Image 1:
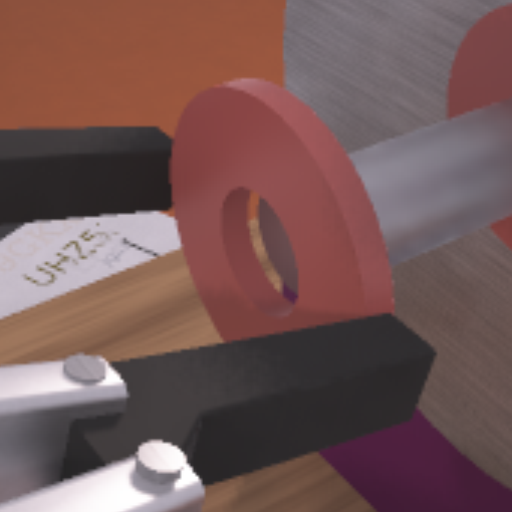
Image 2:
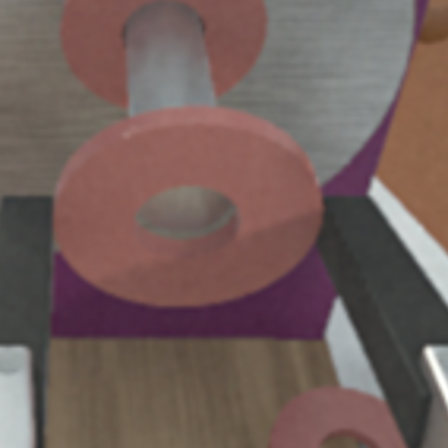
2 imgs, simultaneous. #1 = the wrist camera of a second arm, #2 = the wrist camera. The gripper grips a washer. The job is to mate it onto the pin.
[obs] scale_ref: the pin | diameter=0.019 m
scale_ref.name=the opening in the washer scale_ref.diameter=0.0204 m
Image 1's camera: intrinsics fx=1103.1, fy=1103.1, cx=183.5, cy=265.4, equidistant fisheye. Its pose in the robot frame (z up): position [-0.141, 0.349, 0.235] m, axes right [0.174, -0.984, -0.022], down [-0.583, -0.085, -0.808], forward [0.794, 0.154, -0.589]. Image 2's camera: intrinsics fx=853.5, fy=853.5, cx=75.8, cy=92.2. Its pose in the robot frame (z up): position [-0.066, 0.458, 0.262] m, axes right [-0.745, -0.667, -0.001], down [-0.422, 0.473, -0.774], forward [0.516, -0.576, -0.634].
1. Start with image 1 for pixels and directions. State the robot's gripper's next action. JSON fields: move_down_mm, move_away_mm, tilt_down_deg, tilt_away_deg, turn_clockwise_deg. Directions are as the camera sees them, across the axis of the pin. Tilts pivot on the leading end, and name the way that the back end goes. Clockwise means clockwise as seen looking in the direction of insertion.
{"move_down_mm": 0.0, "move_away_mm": 0.0, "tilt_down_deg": 0, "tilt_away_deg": 0, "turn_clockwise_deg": 0}
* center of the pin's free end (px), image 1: [293, 239]
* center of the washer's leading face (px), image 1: [285, 242]
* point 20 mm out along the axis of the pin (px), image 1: [179, 283]
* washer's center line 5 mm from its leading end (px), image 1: [258, 253]
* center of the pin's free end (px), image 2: [184, 199]
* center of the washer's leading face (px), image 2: [184, 204]
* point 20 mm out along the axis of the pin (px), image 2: [194, 281]
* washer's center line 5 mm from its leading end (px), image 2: [186, 223]
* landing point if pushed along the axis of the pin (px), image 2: [183, 199]
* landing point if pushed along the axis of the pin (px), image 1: [293, 239]

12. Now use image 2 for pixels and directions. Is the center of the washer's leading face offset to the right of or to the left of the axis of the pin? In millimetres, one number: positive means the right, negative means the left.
0.0
